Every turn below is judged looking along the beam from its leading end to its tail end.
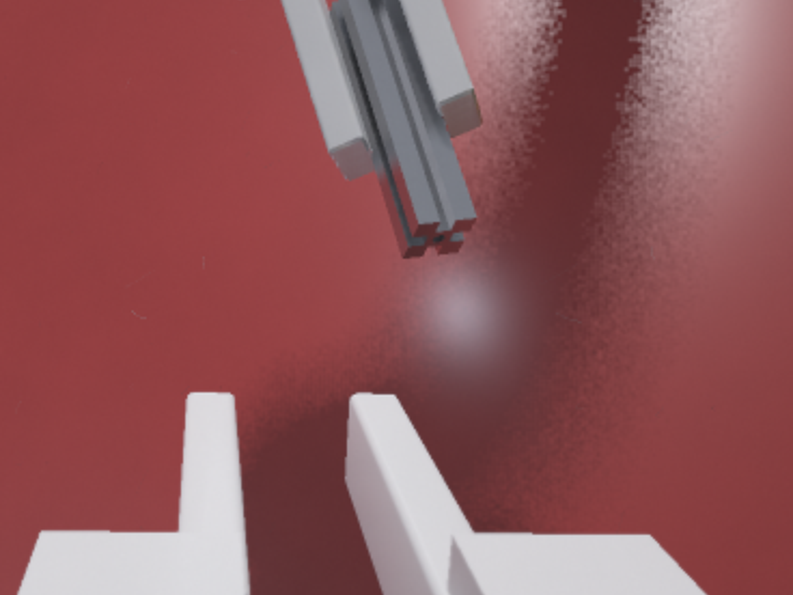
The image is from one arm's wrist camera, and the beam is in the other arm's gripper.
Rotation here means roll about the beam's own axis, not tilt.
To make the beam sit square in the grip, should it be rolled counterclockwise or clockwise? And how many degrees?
29° counterclockwise
